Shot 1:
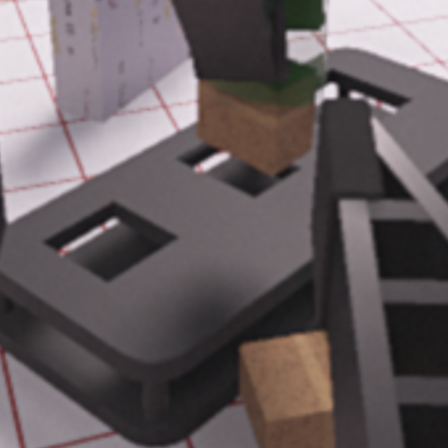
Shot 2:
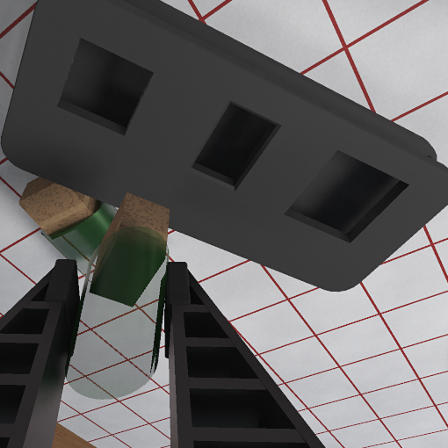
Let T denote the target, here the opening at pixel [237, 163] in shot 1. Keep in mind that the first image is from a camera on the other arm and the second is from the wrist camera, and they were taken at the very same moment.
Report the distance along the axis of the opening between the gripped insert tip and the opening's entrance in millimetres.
24.7 mm
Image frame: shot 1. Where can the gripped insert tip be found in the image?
[253, 145]
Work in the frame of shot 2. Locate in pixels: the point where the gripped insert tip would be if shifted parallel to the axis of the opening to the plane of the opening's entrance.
[141, 179]
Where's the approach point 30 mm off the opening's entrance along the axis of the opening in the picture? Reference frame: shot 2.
[239, 205]
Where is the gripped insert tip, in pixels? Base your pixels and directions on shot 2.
[134, 224]
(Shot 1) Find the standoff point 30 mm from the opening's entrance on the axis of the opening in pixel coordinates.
[238, 59]
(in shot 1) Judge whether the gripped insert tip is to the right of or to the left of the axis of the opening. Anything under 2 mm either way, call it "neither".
right
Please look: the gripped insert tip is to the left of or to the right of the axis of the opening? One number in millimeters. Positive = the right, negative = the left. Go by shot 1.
3.7
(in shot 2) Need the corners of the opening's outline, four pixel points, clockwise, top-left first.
[230, 104], [277, 126], [234, 188], [191, 169]
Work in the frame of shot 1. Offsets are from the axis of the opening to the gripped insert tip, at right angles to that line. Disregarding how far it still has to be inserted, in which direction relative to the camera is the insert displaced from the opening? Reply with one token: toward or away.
toward
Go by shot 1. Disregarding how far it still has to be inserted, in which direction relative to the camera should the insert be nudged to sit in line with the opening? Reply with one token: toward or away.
away
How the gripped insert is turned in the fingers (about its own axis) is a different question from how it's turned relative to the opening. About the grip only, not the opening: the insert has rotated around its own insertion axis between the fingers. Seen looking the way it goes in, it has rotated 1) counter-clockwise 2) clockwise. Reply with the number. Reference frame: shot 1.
2
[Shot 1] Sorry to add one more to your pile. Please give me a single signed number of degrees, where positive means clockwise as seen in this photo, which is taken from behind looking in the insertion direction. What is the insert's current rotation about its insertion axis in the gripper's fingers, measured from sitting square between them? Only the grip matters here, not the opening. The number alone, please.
23
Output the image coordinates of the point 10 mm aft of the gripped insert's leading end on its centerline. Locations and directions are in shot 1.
[255, 106]
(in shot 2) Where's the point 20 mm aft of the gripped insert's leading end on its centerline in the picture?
[125, 273]
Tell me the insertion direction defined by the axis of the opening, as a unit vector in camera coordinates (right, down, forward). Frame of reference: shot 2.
[0.06, -0.66, 0.75]
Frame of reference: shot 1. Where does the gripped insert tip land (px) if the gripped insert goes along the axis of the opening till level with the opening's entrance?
[252, 237]
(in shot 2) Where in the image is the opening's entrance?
[232, 148]
